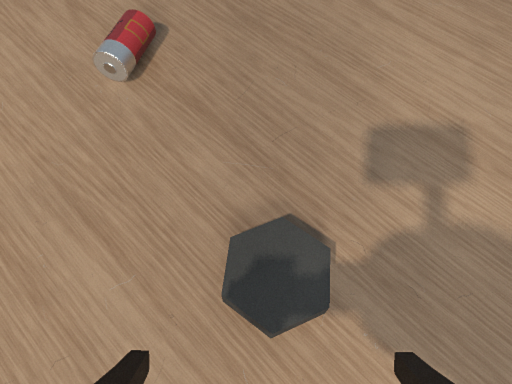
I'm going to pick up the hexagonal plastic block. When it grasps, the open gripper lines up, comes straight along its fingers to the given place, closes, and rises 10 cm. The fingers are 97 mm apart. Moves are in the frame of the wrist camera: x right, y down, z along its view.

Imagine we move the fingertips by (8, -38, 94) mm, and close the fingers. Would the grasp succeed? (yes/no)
no

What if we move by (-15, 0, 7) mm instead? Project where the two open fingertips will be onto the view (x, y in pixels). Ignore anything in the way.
(118, 352) and (352, 353)

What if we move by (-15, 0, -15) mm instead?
(93, 380) and (366, 382)

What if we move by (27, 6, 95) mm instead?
(233, 303) and (383, 305)
